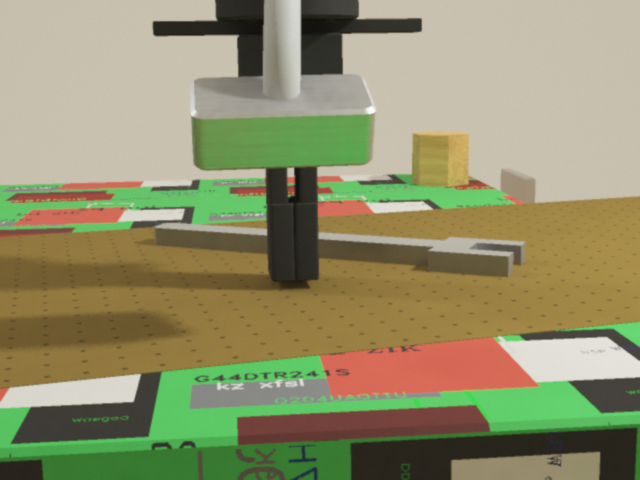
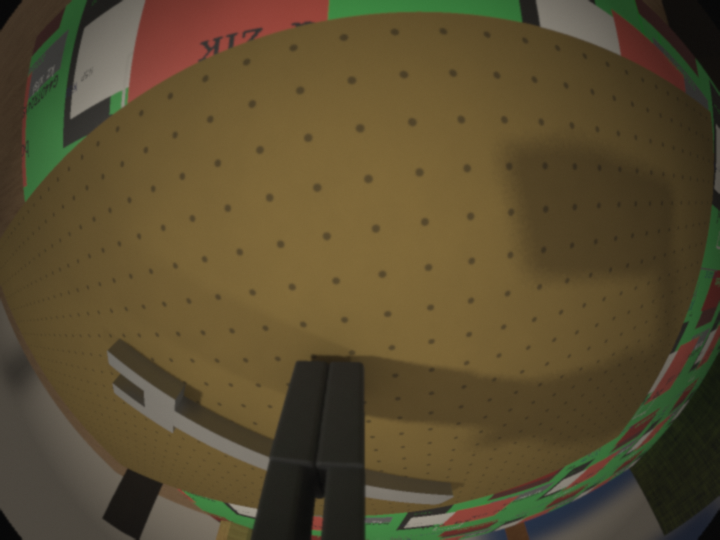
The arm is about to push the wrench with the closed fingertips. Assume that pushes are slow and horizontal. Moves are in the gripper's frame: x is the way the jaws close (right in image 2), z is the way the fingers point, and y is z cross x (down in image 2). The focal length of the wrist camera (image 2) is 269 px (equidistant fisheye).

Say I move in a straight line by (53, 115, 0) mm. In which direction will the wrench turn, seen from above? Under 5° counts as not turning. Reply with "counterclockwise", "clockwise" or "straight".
clockwise

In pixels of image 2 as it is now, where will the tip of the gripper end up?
(426, 495)

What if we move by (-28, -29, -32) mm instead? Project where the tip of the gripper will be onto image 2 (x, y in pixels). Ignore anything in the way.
(182, 389)
